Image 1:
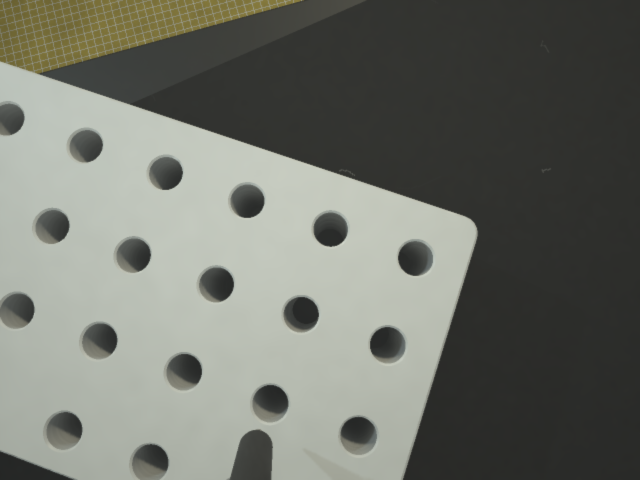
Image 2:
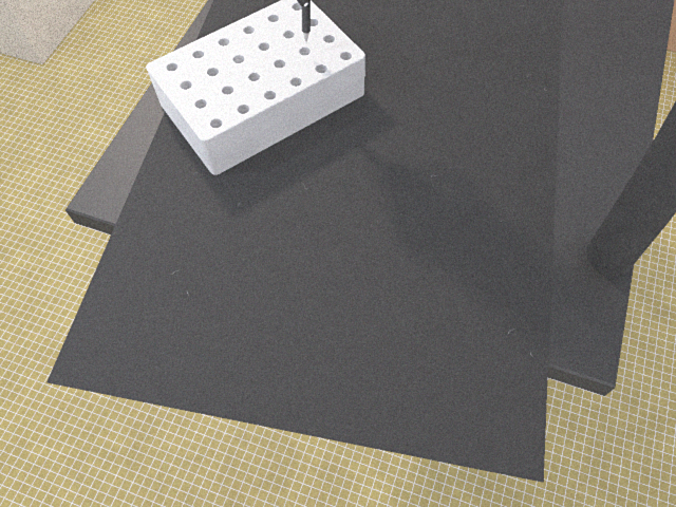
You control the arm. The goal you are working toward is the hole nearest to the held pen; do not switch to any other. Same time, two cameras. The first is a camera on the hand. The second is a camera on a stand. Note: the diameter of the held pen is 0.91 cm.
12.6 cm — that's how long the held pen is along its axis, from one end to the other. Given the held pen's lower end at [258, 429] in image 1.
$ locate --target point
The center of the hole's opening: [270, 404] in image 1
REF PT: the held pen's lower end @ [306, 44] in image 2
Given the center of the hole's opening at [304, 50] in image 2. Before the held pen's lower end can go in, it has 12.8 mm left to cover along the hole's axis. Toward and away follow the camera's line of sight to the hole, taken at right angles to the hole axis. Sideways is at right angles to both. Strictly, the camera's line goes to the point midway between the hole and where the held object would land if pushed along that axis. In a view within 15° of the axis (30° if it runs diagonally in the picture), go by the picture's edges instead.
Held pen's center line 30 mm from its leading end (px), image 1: [252, 466]
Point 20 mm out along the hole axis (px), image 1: [261, 421]
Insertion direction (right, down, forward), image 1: [0.01, 0.12, 0.99]
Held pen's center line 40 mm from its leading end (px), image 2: [306, 9]
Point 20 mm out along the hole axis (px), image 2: [303, 35]
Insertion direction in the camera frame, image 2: [0.02, 0.48, 0.87]
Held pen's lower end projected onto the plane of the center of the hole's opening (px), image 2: [307, 53]
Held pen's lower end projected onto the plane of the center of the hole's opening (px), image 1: [264, 417]

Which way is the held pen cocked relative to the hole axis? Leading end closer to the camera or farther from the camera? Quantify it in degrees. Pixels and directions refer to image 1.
Farther, 3°

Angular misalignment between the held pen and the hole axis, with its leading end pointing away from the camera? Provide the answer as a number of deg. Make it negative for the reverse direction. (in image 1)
+3

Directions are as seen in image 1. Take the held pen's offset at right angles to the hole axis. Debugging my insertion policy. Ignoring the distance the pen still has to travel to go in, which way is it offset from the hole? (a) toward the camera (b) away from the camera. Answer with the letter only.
b

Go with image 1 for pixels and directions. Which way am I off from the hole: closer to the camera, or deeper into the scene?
Deeper into the scene.

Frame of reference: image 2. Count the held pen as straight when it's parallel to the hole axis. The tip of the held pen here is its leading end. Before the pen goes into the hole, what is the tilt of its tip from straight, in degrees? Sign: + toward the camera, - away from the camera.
+4°

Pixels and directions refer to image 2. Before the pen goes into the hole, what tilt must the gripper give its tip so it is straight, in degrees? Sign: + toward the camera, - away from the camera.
-4°
